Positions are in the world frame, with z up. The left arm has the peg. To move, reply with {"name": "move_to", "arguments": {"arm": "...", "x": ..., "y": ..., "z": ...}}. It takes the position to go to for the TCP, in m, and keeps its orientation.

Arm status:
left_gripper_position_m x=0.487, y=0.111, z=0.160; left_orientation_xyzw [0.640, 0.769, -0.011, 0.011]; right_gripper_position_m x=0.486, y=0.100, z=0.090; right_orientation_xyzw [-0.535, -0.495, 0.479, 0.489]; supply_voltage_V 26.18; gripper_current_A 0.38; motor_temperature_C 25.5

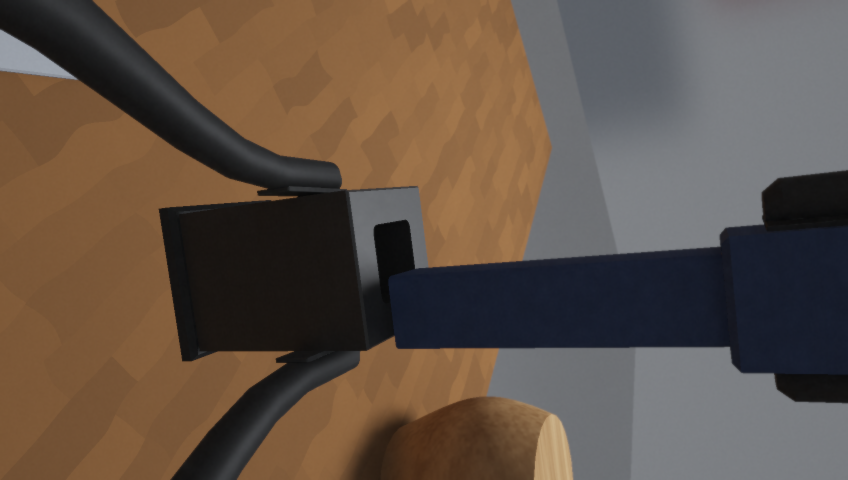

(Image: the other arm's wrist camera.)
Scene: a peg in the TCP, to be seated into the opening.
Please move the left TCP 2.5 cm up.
{"name": "move_to", "arguments": {"arm": "left", "x": 0.487, "y": 0.111, "z": 0.185}}
